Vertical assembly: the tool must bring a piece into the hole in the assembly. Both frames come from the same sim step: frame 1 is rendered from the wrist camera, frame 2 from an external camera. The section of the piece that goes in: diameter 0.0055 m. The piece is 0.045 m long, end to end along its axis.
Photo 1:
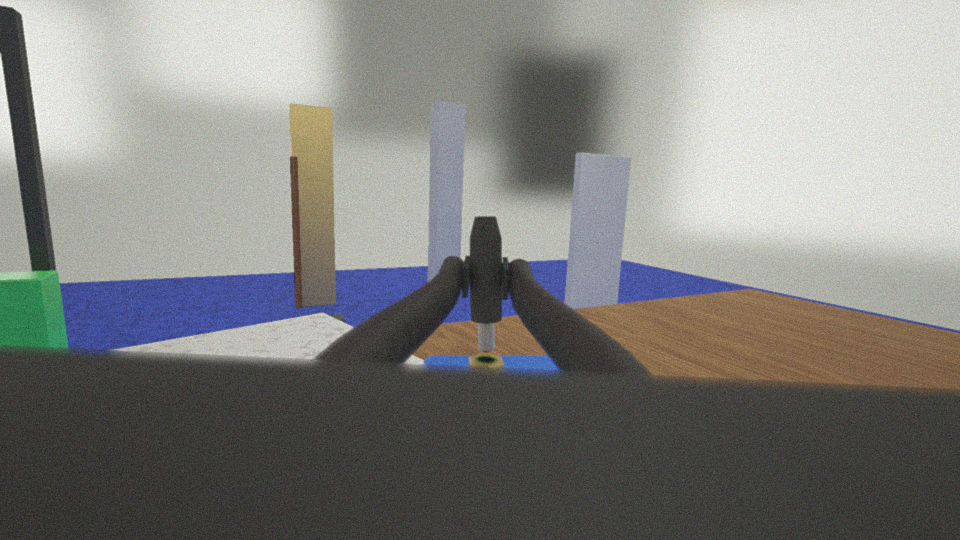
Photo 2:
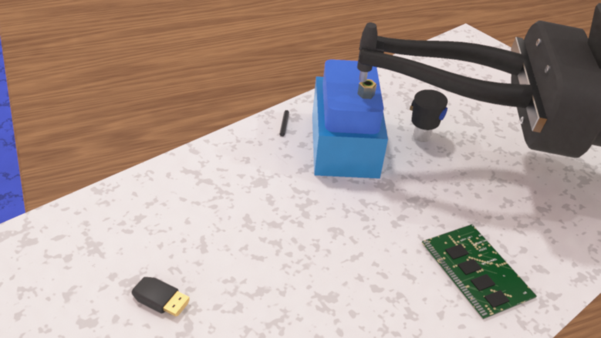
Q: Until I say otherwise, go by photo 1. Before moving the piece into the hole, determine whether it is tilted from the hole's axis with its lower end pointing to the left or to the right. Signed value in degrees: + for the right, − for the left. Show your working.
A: Lower end at (486, 350)
30 mm back along its center line: (485, 263)
If it were straight, that would be at (490, 263)
The difference has a component of 4.5 px to the left
At about 3.06 px/mm, that's 4.5 / 3.06 = 1.5 mm
Its top leans asin(1.5 / 30) = 3° that way, so its lower end points to the right
Answer: +3
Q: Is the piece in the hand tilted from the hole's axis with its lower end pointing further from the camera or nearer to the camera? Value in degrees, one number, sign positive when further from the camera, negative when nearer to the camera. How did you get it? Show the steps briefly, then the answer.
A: If it were straight, the piece would be seen about 69° from end-on
It's seen about 70° from end-on
Its top leans 70 - 69 = 1° further from the camera, so its lower end points nearer to the camera
Answer: -1
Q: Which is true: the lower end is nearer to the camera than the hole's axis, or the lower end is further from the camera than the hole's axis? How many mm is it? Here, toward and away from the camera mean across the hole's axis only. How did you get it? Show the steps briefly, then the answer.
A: Photo 1: lower end at (486, 350), hole at (486, 359)
Photo 2: lower end at (362, 80), hole at (367, 83)
Let g be the gap along the axis, d the offset away from photo 1's camera, and s the offset to the right in photo 1
s ≈ -0.1 mm
In photo 1 it looks 3.1 mm out along the axis: 0.93 g + 0.37 d = 3.1
In photo 2 it looks -4.0 mm across the axis (right is positive): -1.0 d - 0.05 s = -4.0
Solving: g = 1.7 mm, d = 4.0 mm
Answer: further, 4.0 mm
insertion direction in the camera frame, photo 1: [-0.04, 0.98, 0.18]
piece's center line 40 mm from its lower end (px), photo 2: (370, 31)
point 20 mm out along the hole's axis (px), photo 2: (371, 58)
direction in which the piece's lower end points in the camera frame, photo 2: [-0.06, 0.72, 0.70]
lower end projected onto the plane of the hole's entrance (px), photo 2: (362, 82)
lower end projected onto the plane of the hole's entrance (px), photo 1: (486, 355)
